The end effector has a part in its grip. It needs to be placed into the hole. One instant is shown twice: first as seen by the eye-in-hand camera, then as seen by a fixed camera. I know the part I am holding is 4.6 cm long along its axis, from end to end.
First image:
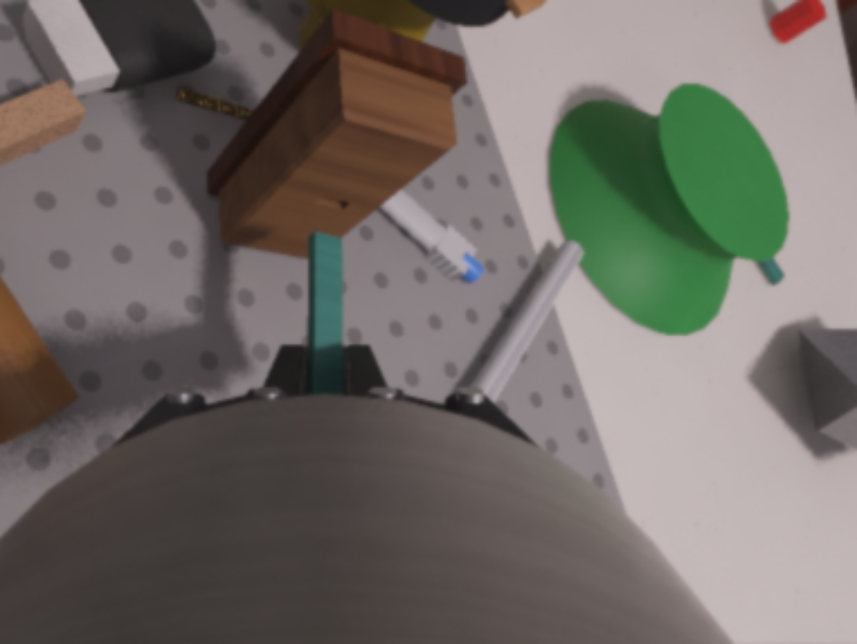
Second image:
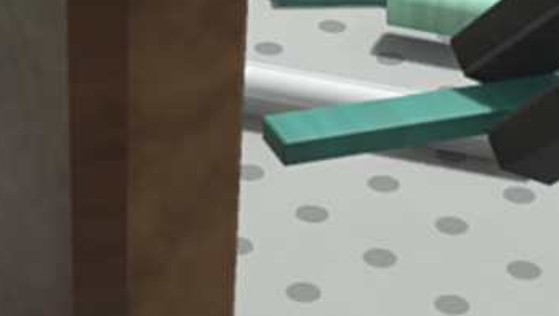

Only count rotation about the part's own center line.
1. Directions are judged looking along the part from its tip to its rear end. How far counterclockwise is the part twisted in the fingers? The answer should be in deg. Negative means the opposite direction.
31
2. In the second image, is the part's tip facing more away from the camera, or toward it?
toward
